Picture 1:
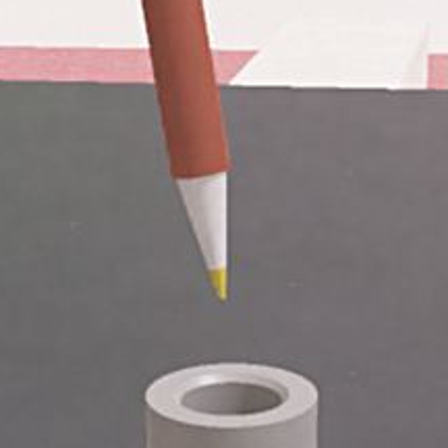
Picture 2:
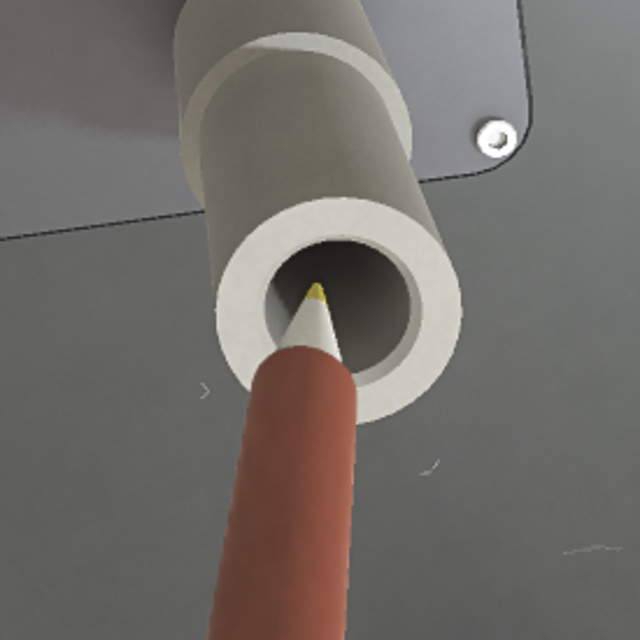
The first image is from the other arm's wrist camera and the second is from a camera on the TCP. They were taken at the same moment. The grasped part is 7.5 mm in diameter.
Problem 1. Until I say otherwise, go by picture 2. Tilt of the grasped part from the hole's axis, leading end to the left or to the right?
Right
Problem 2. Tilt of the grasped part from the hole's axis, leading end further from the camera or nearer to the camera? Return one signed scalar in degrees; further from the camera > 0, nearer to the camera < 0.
3
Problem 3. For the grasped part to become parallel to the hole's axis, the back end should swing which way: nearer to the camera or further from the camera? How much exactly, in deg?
Further, 3°
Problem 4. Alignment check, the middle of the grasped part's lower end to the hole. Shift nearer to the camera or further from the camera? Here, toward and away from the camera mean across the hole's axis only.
Further
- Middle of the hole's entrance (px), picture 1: (231, 394)
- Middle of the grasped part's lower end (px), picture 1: (222, 298)
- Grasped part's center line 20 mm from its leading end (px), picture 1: (195, 142)
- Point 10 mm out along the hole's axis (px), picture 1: (230, 317)
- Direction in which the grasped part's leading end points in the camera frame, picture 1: [0.18, 0.93, 0.32]
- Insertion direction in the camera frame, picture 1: [0.02, 0.92, 0.38]
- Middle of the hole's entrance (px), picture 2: (338, 313)
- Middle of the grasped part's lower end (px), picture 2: (316, 287)
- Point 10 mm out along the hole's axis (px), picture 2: (354, 375)
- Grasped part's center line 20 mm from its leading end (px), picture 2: (300, 424)
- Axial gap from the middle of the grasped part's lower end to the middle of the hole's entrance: 9.9 mm
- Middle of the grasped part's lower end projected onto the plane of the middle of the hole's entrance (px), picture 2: (303, 231)
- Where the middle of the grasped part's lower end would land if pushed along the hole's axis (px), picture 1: (222, 371)
